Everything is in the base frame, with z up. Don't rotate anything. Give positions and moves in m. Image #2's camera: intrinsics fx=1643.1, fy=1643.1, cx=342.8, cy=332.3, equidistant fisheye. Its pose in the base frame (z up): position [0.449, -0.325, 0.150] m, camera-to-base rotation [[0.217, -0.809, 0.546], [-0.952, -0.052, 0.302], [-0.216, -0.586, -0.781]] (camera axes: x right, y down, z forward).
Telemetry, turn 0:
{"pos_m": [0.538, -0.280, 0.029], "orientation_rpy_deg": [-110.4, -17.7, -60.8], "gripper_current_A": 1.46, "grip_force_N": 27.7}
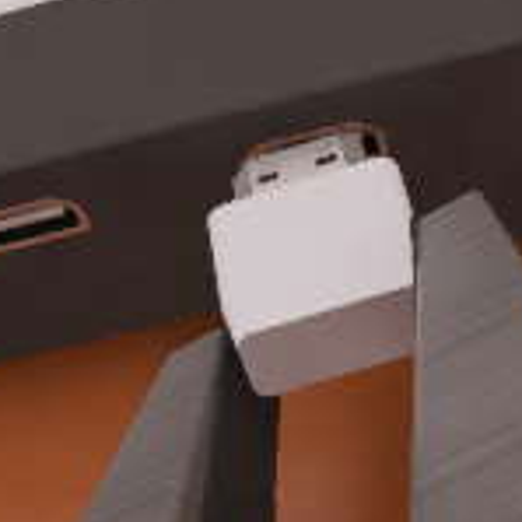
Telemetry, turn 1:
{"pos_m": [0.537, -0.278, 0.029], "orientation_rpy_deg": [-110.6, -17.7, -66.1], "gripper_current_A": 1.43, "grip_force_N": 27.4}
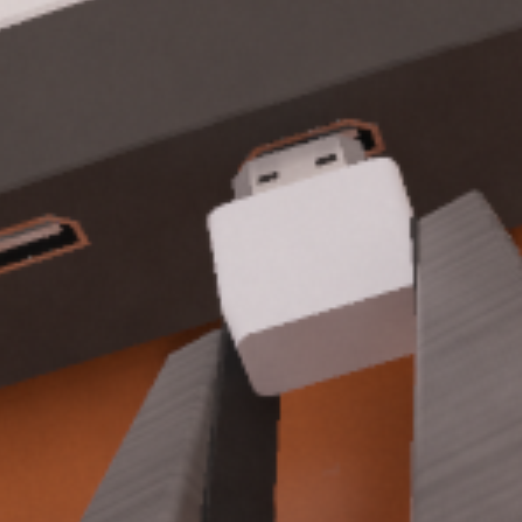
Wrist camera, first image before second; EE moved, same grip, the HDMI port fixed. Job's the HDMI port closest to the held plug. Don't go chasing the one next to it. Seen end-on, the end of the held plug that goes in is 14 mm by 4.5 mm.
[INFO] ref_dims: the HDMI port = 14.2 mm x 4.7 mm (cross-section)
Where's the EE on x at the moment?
0.537
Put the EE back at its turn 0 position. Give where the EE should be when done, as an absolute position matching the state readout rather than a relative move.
[0.538, -0.280, 0.029]
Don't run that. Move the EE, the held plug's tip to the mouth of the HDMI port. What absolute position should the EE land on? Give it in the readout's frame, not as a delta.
[0.541, -0.278, 0.026]
